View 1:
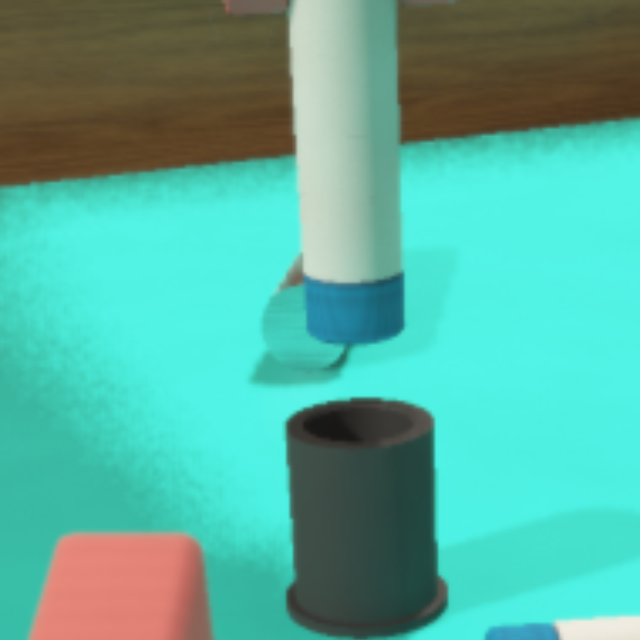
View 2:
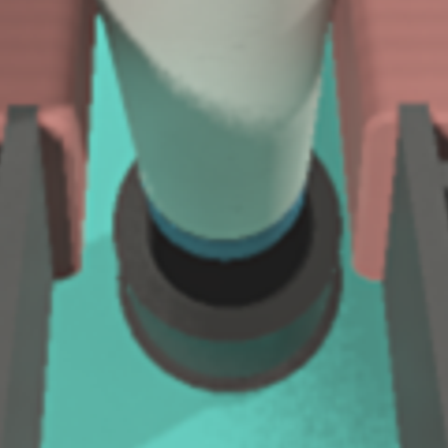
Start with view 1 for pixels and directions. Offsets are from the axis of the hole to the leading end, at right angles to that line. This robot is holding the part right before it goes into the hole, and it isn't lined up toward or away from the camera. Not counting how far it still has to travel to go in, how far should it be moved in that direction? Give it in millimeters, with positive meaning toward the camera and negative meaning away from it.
-1.3 mm
